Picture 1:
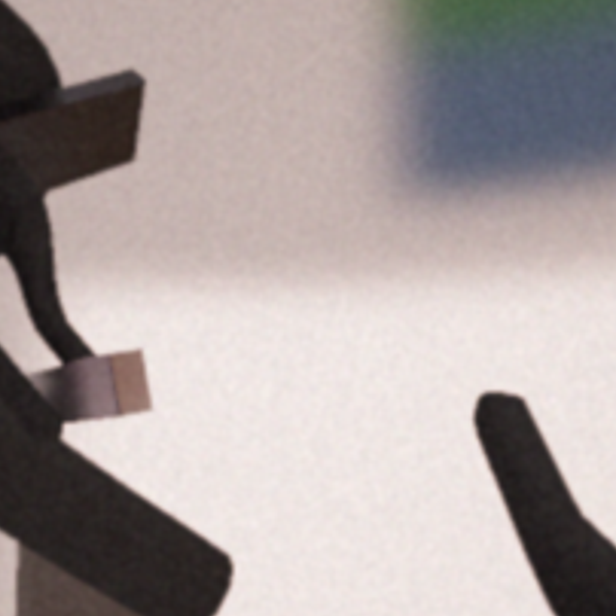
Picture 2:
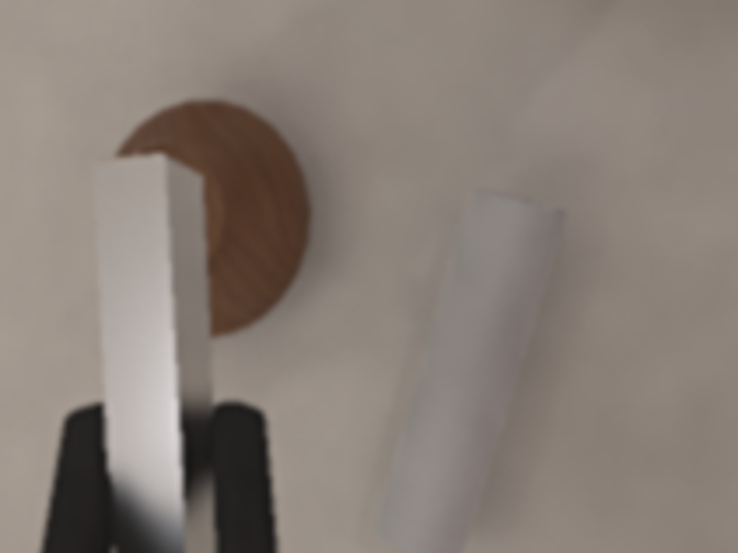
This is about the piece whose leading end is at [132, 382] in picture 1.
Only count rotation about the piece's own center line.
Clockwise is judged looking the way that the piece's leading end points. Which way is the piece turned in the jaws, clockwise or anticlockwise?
anticlockwise
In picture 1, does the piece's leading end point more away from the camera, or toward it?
toward
